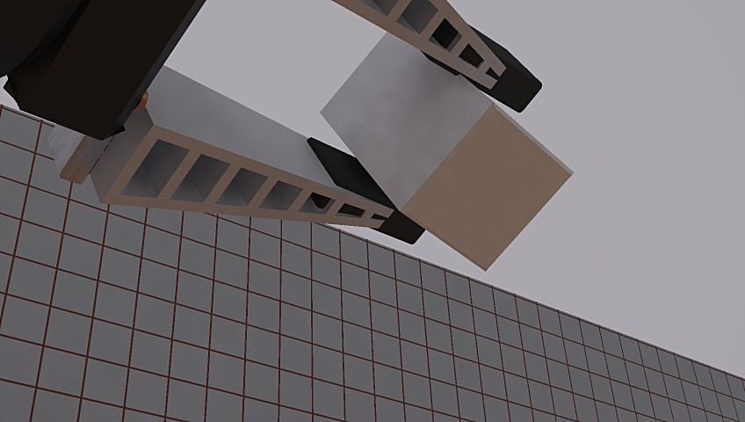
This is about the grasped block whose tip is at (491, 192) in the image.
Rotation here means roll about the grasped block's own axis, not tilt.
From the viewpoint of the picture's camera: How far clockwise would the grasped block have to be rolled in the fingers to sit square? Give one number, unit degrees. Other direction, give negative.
-6.9
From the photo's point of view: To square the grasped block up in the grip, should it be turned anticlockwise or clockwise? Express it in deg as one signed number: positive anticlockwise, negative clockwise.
+6.9
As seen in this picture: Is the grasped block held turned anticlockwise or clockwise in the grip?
clockwise
